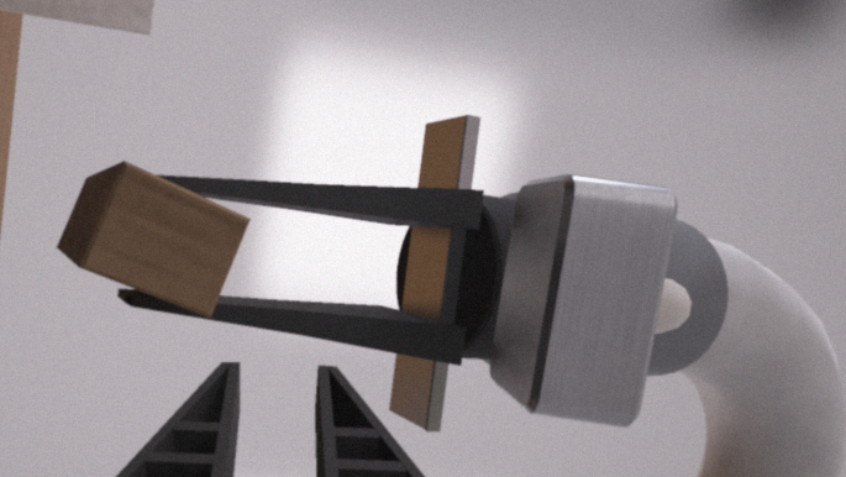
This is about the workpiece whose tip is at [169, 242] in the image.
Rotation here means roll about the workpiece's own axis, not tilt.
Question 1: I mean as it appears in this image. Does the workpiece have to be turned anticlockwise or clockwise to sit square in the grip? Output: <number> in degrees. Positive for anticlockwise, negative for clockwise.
16
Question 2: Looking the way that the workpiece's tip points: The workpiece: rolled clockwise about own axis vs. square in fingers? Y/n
No
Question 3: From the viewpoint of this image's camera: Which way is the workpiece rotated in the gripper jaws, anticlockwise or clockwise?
Clockwise
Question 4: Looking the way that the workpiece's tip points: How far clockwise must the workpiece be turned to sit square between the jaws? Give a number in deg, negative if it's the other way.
16
